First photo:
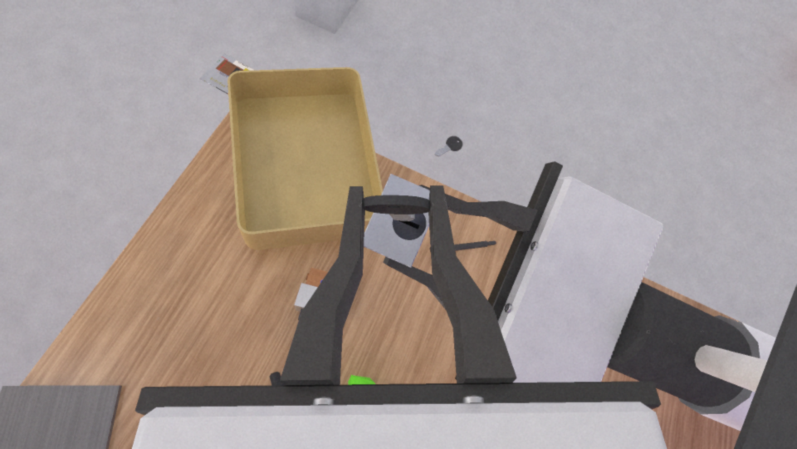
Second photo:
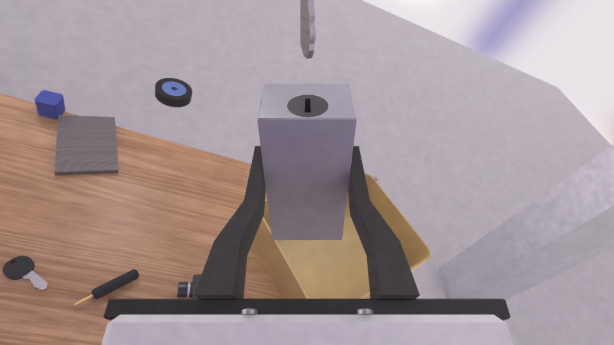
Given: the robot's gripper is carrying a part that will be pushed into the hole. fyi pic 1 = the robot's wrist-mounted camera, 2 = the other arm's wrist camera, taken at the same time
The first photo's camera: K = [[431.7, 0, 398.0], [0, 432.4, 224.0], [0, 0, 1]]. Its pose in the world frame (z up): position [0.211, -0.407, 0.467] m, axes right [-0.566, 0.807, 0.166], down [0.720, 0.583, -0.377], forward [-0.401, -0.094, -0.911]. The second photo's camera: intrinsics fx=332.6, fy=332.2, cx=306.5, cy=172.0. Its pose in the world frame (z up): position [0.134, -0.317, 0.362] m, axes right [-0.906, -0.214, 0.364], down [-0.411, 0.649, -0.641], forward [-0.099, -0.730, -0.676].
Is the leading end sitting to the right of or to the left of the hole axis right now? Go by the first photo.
left
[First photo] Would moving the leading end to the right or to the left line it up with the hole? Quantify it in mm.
right, 1.2 mm
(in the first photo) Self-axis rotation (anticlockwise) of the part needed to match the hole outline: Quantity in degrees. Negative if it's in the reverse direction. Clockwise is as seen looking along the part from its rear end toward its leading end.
-22
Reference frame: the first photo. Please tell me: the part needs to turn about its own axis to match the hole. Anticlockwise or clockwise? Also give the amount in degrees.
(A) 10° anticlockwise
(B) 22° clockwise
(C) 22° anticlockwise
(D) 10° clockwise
B
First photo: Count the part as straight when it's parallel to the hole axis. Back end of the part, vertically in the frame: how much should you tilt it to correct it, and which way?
3°, down
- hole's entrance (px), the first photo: (409, 223)
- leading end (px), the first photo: (406, 218)
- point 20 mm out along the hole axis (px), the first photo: (409, 219)
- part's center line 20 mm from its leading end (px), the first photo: (400, 211)
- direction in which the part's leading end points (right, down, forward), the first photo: [0.11, 0.11, 0.99]
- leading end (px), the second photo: (307, 57)
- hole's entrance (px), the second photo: (307, 105)
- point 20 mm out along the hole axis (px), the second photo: (307, 51)
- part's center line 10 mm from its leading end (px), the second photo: (308, 24)
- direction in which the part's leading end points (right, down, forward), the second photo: [-0.01, 0.79, 0.61]
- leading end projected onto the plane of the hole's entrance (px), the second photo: (307, 103)
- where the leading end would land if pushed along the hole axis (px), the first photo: (406, 221)
